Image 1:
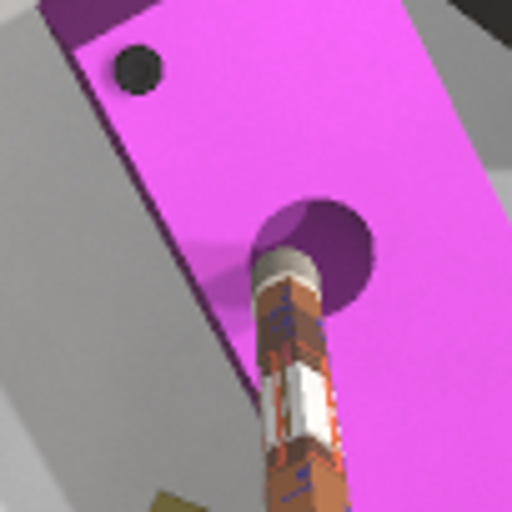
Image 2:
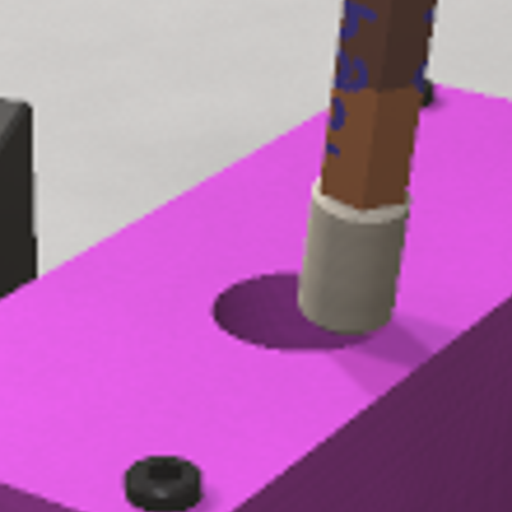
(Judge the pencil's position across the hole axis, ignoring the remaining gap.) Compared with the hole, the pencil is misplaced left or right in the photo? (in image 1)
Left
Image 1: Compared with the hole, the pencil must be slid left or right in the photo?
Right
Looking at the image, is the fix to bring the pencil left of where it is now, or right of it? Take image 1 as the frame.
The fix is to bring it right.
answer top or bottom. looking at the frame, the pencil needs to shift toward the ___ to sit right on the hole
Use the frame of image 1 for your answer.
top
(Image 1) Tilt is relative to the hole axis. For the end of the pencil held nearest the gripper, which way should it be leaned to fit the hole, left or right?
right
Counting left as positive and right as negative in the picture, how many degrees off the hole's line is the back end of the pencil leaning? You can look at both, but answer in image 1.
12°
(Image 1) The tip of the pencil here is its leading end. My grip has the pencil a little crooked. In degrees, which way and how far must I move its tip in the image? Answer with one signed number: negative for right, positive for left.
12°
